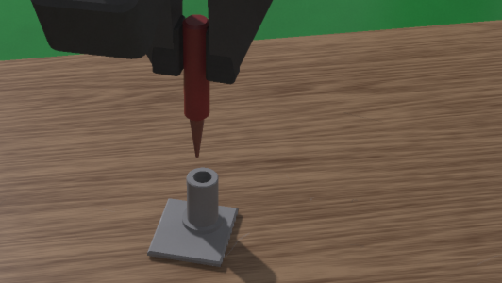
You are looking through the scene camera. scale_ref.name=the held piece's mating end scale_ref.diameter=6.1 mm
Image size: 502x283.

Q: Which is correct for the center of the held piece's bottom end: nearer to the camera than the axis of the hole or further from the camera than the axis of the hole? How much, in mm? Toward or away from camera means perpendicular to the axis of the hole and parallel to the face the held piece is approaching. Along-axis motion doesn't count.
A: 2.1 mm further
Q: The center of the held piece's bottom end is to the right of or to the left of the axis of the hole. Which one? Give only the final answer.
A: Left
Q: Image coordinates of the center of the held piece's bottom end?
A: (197, 156)
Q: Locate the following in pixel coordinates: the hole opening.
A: (202, 176)
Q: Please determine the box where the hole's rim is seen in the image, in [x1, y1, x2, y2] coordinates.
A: [193, 171, 211, 182]
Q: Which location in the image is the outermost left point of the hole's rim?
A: (193, 177)
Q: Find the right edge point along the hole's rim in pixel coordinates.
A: (211, 176)
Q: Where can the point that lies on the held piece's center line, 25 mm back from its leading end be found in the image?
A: (196, 102)
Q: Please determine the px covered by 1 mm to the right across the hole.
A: 2.6
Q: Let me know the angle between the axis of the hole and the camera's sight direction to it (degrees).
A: 51
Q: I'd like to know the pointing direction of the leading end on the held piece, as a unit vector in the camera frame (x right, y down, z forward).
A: [0.04, 0.73, 0.68]
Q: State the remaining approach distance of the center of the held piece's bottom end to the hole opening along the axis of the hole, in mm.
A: 8.3 mm
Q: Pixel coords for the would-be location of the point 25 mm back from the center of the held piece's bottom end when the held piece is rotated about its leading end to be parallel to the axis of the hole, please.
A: (196, 102)
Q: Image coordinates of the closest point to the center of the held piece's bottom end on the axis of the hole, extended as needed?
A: (202, 160)
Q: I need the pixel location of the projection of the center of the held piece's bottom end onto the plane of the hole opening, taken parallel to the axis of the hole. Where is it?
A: (197, 173)
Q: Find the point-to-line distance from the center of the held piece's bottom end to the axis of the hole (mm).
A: 2.9
